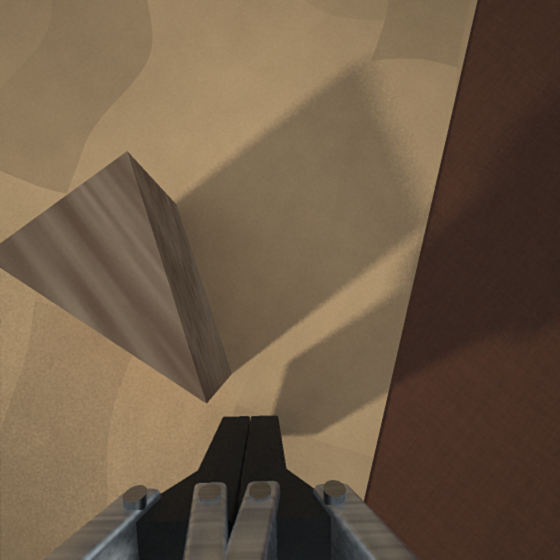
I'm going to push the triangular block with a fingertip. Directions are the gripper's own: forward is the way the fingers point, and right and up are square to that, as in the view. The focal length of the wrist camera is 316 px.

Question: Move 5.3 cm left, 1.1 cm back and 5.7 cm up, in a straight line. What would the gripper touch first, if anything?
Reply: The triangular block

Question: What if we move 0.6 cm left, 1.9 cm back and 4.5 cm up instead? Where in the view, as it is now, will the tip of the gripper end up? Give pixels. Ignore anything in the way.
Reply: (212, 320)

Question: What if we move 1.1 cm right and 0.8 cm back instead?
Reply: (286, 462)
